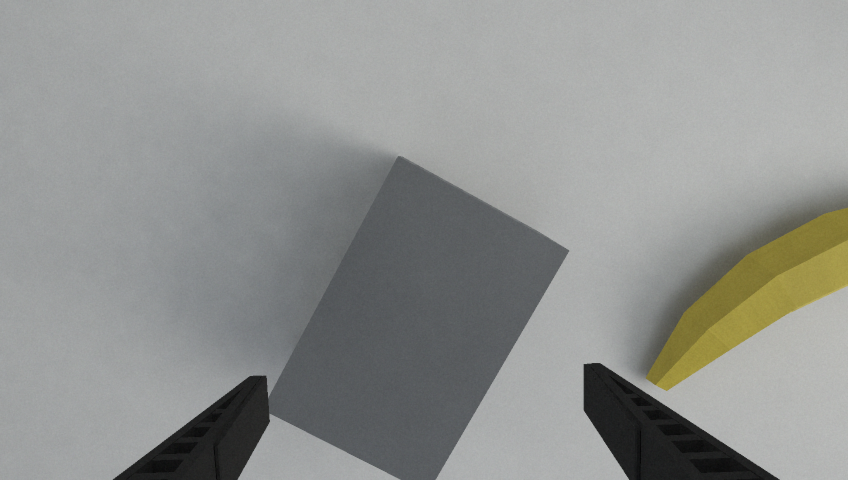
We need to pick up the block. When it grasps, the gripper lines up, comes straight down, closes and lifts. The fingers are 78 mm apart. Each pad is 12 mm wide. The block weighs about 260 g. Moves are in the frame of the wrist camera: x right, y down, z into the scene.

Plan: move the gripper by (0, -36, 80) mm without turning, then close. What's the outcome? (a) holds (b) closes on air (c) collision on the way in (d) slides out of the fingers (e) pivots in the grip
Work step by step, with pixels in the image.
Open fingertips: (321, 247) and (527, 240)
Their height above the table: 11 mm
Way in: a finger hits the block at (549, 239).
Answer: c

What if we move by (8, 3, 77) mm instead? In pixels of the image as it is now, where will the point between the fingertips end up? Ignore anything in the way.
(447, 350)
